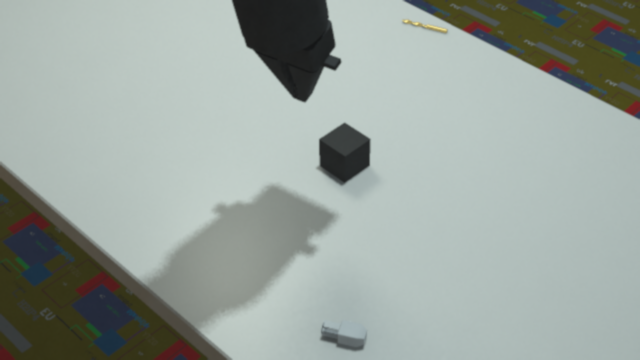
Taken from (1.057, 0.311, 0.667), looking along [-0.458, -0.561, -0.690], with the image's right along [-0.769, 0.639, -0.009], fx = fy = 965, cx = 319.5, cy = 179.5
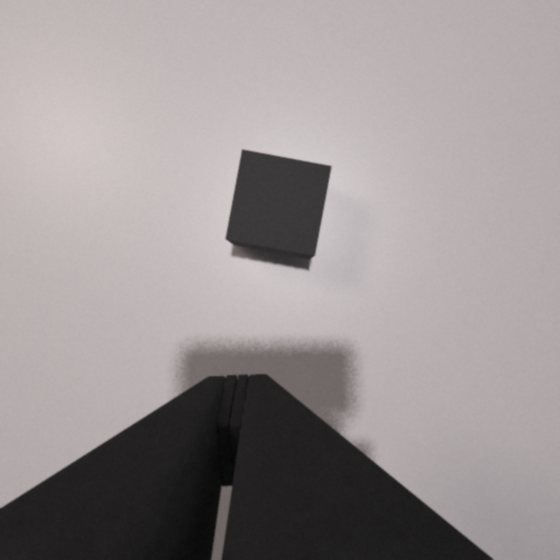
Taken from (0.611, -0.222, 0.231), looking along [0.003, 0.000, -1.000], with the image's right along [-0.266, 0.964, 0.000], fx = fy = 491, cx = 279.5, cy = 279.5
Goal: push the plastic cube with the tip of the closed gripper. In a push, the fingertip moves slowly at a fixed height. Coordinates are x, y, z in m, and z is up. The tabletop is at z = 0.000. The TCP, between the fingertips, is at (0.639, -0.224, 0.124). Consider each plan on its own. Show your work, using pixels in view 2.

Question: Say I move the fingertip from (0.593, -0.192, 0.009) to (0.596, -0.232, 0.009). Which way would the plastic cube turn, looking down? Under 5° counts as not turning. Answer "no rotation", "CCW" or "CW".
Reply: Center of mass: (278, 208)
Path: (354, 257) to (268, 241)
Looking along the push, its line passes 0.014 m left of the center of mass.
Pushing on the left turns it clockwise.
Answer: CW

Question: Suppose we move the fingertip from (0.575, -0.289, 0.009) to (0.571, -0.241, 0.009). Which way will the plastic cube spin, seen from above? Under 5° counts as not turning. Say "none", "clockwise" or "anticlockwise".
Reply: Center of mass: (278, 208)
Path: (157, 161) to (262, 181)
Looking along the push, its line passes 0.012 m left of the center of mass.
Pushing on the left turns it clockwise.
Answer: clockwise

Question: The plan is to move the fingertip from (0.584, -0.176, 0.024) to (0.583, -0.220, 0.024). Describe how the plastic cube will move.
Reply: Center of mass: (278, 208)
Path: (403, 245) to (303, 214)
The line of the push goes through the center of mass.
That leaves almost no lever to turn it.
Answer: It slides along with almost no turn.
